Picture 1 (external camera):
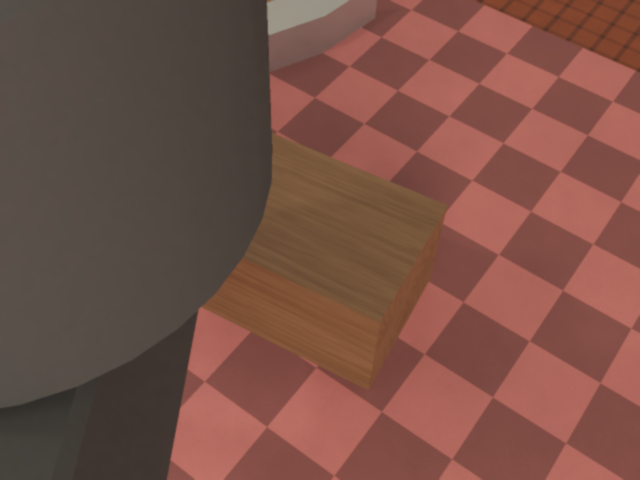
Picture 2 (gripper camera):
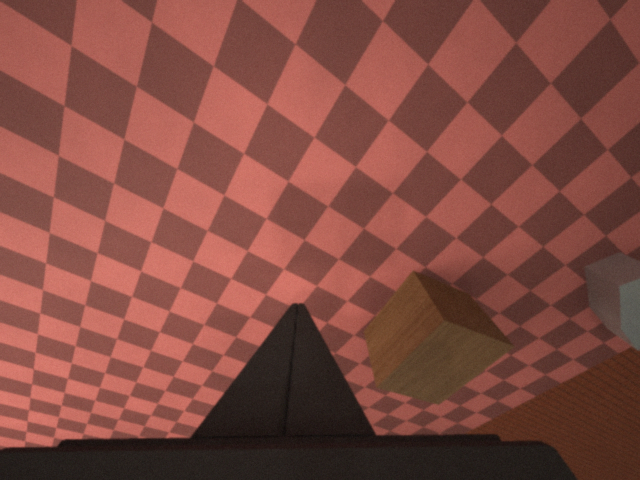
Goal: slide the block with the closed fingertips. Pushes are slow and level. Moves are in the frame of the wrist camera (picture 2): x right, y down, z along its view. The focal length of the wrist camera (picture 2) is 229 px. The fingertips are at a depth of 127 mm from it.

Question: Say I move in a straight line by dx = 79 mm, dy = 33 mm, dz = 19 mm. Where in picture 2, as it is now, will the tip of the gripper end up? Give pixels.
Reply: (424, 349)

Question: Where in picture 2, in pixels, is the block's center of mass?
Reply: (425, 337)

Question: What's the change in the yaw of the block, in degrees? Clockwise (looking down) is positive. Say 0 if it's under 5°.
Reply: 0
